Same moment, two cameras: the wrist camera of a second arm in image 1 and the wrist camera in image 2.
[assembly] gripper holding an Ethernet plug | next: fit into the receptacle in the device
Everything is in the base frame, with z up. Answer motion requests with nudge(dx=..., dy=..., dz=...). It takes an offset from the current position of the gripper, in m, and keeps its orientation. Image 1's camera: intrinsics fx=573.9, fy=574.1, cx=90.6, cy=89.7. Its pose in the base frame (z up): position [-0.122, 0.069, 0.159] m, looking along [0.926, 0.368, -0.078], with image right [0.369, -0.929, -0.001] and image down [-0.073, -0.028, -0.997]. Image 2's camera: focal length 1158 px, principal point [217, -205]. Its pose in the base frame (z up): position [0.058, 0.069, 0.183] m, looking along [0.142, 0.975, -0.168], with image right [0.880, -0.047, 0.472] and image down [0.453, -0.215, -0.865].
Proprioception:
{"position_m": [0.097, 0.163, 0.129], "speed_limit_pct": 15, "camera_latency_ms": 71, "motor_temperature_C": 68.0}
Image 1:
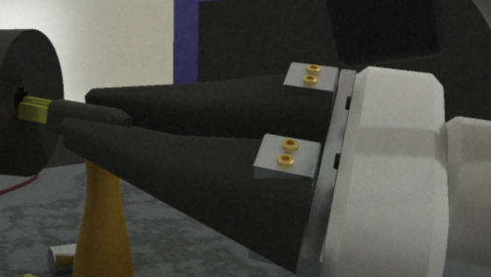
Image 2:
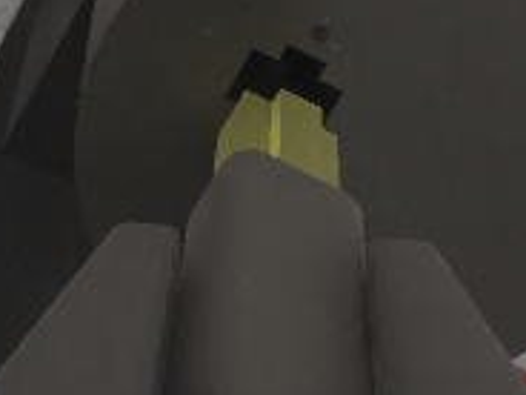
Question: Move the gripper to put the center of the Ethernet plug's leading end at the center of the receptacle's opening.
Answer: nudge(dx=-0.001, dy=0.002, dz=0.004)
